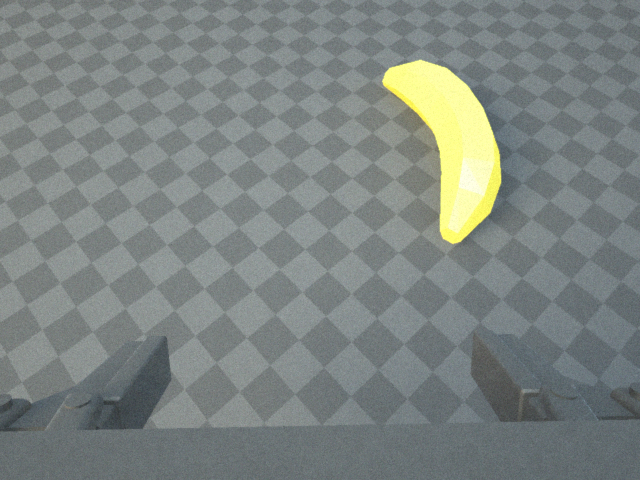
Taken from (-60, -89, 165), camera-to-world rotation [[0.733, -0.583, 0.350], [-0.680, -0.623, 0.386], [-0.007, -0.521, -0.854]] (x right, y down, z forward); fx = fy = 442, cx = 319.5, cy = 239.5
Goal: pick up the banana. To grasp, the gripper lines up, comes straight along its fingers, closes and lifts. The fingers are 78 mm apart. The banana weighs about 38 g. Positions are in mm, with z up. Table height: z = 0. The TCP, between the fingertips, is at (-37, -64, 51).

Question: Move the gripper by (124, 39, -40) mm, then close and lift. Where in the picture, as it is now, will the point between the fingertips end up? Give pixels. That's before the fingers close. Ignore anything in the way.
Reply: (458, 141)

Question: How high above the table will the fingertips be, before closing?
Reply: 11 mm

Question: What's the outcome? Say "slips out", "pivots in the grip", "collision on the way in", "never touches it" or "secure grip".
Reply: secure grip
